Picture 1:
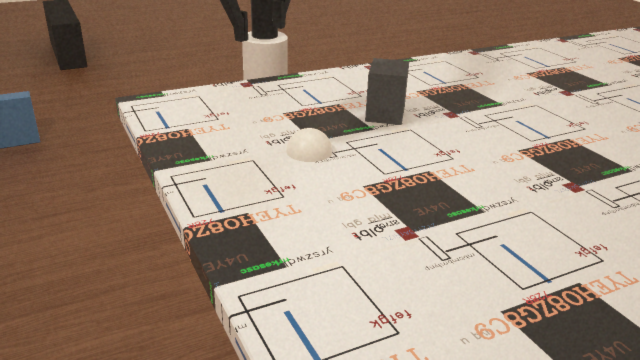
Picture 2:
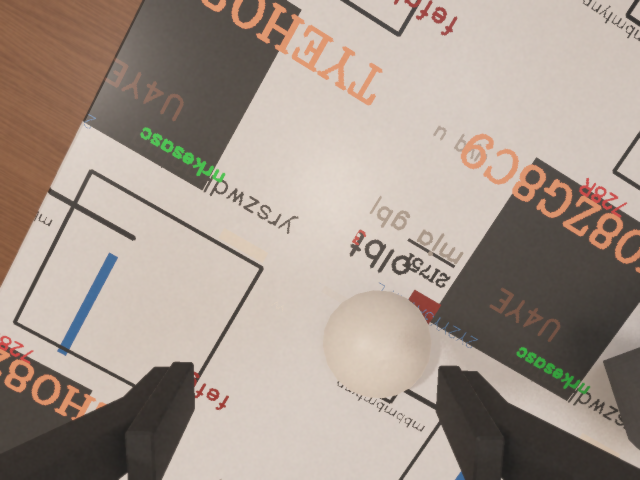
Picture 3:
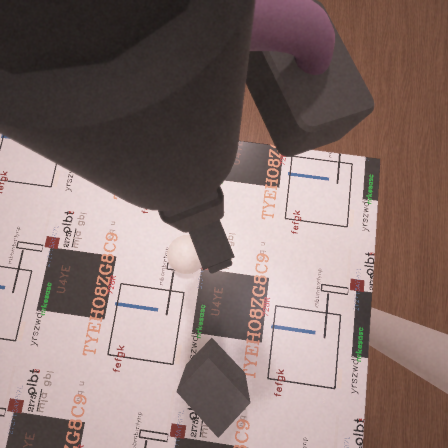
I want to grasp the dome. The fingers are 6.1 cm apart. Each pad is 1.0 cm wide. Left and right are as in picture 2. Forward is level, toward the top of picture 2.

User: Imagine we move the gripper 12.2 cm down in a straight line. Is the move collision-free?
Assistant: Yes
